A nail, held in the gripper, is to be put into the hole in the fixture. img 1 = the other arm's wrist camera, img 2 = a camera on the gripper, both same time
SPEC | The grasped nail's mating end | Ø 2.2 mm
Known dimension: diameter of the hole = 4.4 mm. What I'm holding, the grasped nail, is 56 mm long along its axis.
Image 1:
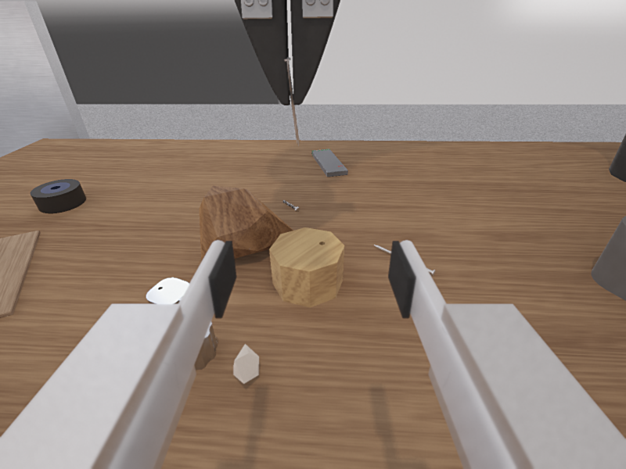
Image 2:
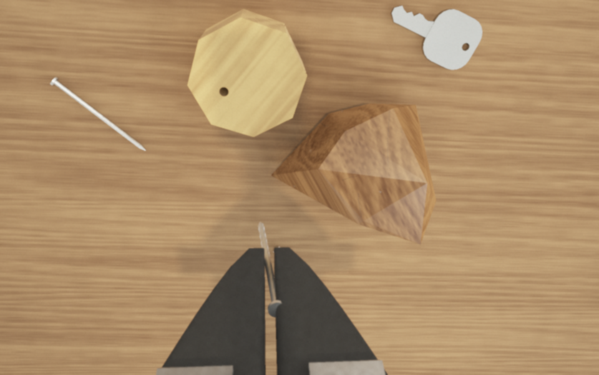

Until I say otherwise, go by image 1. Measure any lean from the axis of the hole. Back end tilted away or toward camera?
toward
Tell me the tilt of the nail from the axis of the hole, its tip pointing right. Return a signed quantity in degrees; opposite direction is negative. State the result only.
5.2
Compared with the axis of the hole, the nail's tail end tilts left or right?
left
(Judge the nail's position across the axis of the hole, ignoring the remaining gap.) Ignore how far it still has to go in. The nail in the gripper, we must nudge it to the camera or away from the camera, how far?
To the camera, 34 mm.
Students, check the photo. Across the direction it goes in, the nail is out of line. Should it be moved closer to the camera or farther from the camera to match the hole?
Closer
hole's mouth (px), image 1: [322, 243]
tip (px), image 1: [298, 146]
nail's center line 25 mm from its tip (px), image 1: [293, 110]
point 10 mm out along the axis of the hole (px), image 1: [322, 231]
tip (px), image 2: [260, 221]
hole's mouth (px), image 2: [223, 91]
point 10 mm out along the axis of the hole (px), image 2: [222, 97]
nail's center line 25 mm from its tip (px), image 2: [266, 253]
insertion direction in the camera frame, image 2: [-0.06, -0.44, 0.90]
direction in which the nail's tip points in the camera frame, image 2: [-0.15, -0.36, 0.92]
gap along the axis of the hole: 62 mm
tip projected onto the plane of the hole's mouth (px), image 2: [261, 158]
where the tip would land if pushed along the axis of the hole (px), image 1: [301, 220]
